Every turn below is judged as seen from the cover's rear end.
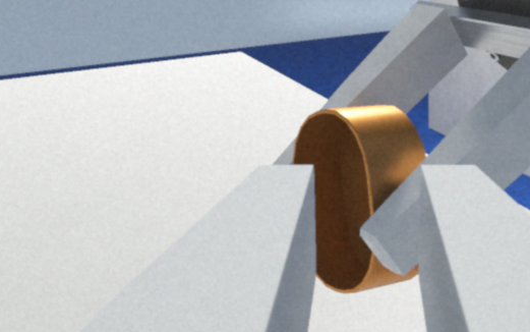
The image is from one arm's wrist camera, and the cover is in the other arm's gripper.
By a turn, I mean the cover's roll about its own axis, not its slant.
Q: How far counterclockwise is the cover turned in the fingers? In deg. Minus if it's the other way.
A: -17.6
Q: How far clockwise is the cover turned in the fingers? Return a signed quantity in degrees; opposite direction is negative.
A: 17.6
